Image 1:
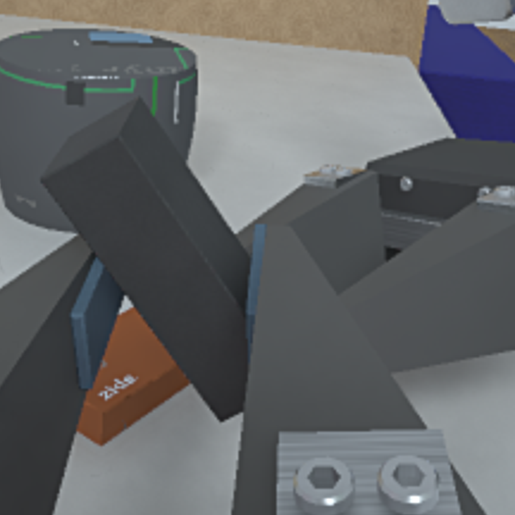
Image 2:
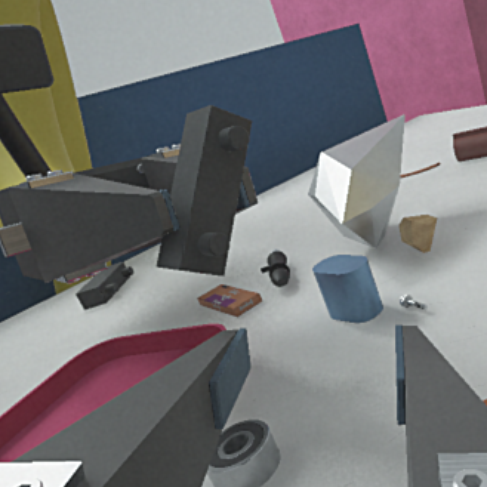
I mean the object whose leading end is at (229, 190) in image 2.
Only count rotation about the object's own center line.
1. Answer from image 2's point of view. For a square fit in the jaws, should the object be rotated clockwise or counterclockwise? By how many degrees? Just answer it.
Counterclockwise, 29°
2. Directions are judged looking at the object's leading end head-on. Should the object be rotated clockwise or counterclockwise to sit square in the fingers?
Counterclockwise
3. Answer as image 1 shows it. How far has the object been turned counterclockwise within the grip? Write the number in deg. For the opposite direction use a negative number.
+29
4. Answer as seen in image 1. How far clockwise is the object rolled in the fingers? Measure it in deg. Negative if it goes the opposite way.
-29
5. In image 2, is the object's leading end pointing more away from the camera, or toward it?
Toward
